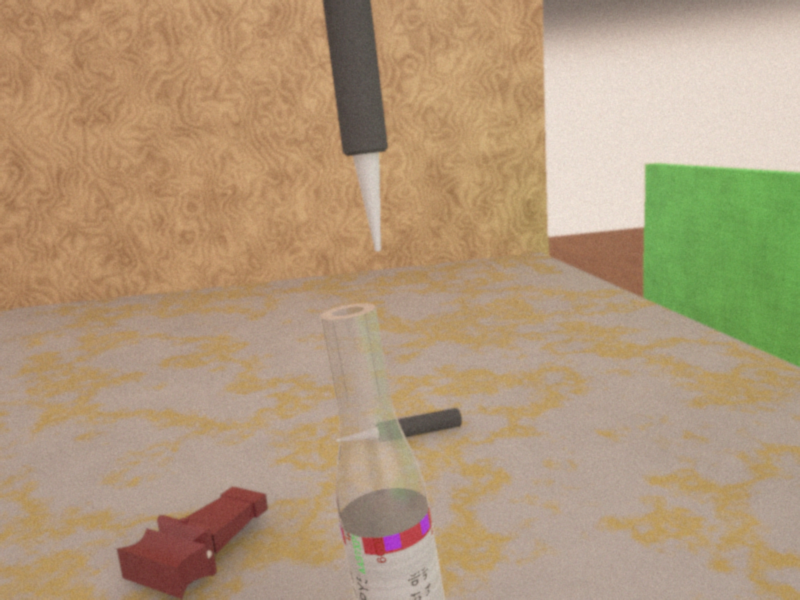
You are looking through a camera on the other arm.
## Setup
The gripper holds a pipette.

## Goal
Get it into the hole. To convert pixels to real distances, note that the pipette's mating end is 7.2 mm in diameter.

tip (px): [377, 250]
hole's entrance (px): [347, 311]
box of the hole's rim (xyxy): [331, 306, 364, 316]
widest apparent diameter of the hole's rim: 33 px
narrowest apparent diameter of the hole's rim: 8 px
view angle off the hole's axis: 77°
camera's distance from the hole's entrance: 19.7 cm
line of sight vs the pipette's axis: 83°
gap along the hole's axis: 16.0 mm
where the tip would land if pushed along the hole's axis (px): [387, 305]
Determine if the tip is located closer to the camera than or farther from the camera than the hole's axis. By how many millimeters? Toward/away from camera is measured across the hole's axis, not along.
1.5 mm closer
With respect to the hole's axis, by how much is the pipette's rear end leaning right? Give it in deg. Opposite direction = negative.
2
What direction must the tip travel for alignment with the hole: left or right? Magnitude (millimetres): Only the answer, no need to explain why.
11.3 mm left
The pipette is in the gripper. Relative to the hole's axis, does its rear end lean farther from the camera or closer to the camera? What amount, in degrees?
1° farther
